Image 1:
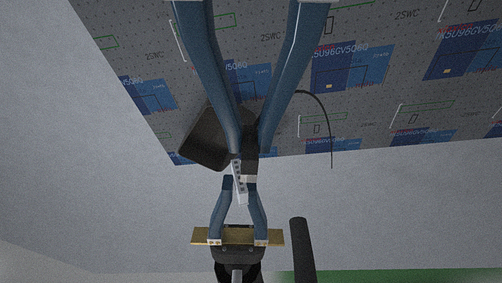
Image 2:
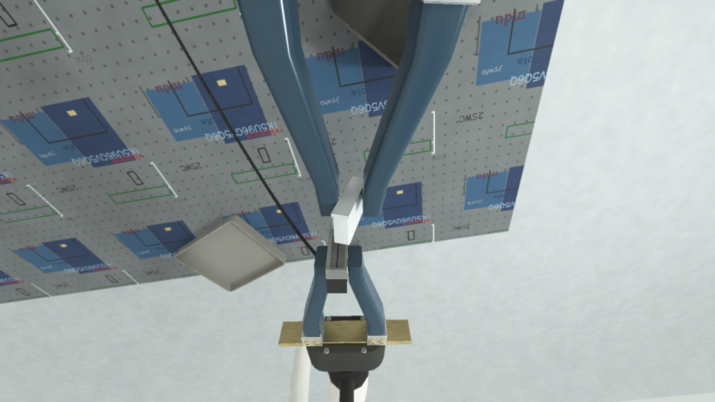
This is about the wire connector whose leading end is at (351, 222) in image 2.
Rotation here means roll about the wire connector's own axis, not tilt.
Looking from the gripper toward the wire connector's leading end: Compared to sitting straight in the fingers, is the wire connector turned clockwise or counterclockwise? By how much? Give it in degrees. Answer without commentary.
clockwise, 15°
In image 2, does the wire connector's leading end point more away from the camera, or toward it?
away
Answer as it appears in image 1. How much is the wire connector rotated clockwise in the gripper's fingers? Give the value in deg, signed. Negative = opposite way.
-15
